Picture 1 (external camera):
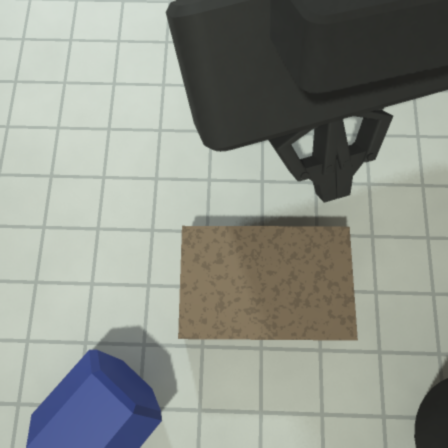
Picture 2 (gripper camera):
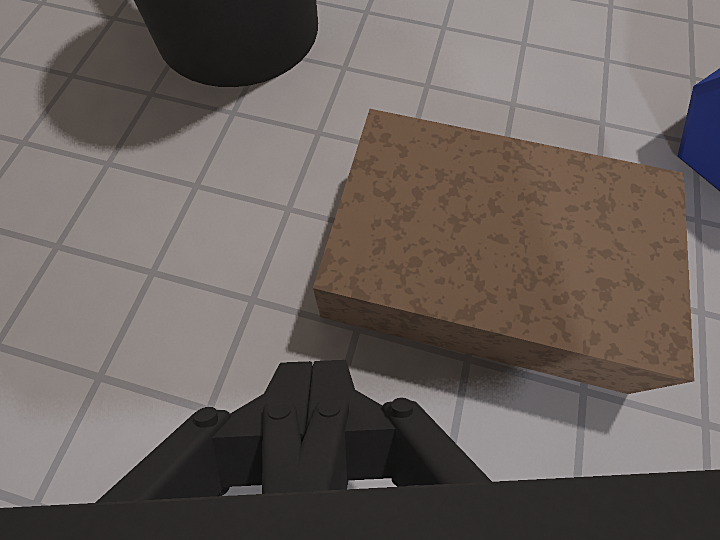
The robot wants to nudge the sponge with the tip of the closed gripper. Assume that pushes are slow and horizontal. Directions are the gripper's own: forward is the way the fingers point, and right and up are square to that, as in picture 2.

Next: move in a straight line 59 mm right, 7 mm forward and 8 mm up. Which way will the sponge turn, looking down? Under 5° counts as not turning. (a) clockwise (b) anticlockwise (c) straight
b
